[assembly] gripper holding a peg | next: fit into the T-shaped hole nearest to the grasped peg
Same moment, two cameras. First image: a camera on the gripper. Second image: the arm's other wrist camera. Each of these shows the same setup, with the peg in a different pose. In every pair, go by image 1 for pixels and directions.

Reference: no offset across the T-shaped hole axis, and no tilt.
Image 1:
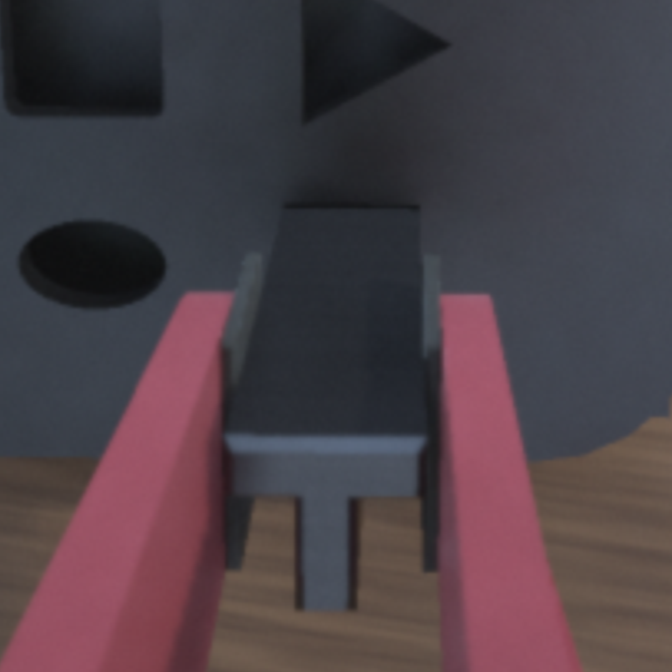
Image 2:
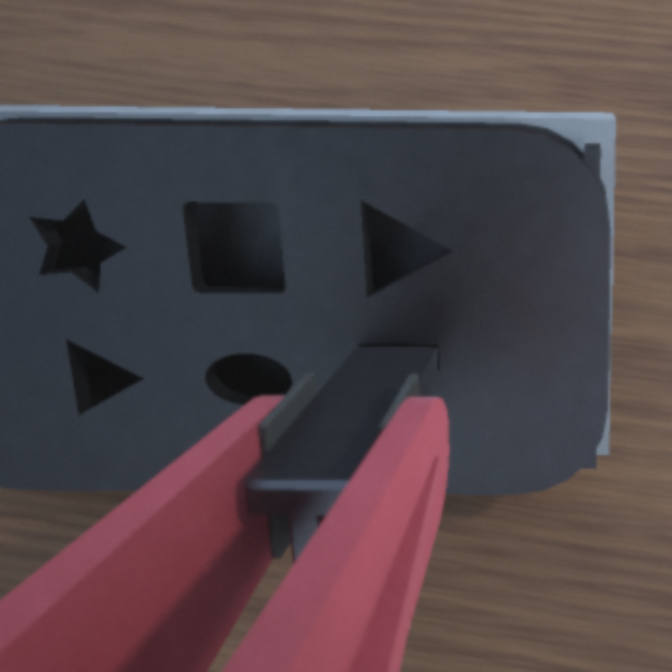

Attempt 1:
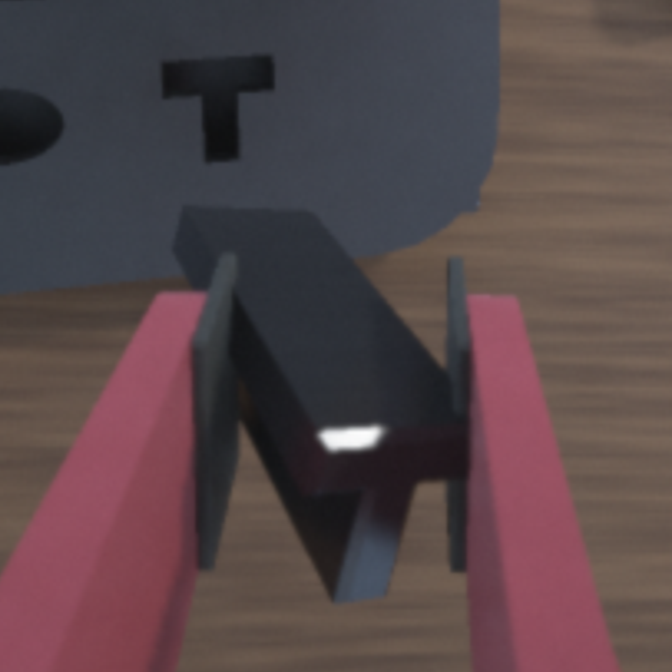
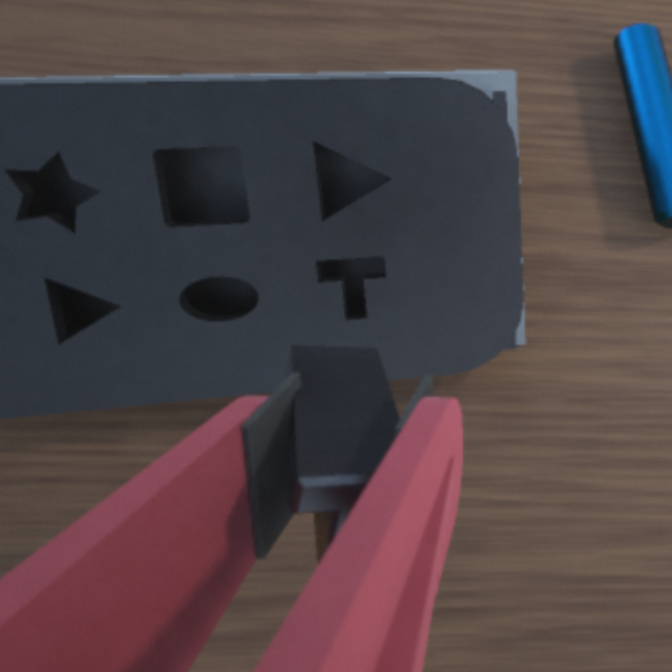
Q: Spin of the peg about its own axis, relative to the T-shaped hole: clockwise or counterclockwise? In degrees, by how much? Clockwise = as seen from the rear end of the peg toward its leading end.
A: clockwise, 16.0°
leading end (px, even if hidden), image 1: (231, 269)
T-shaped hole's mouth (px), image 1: (220, 110)
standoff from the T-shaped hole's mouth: 31.7 mm

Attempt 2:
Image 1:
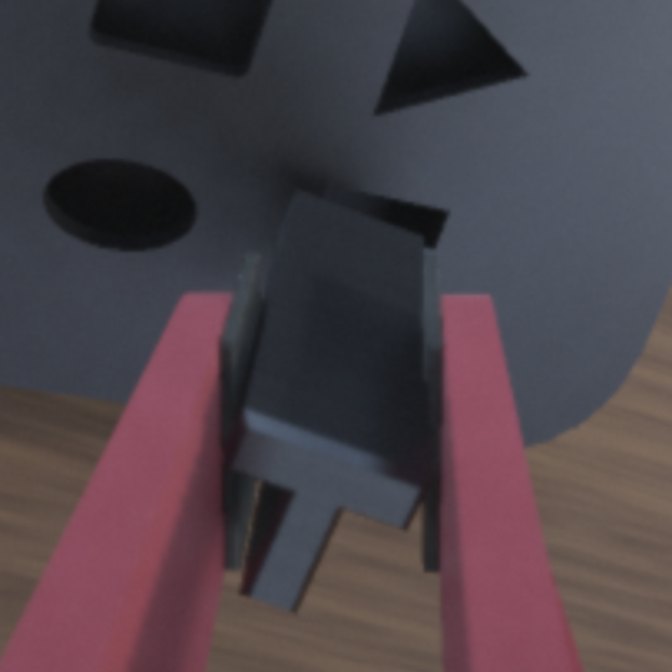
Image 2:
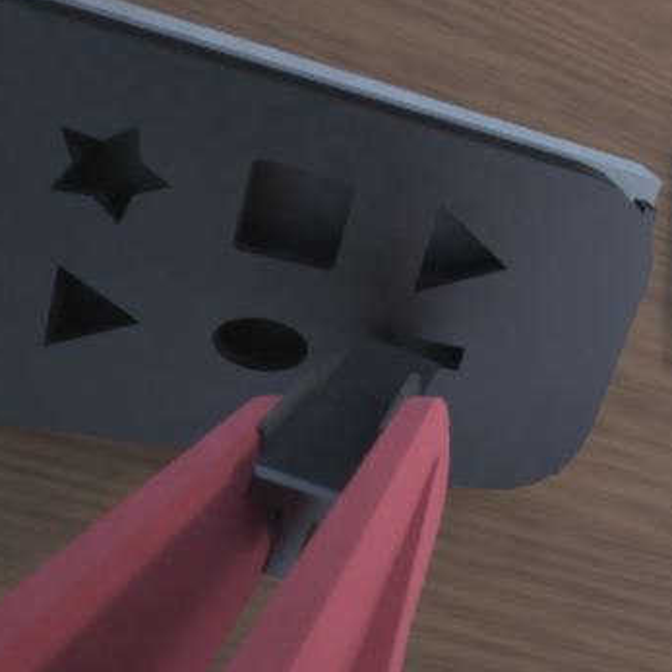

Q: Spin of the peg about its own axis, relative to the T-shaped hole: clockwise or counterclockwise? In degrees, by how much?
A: clockwise, 3.0°
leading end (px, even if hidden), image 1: (335, 268)
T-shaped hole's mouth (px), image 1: (369, 255)
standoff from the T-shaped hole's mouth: 4.0 mm
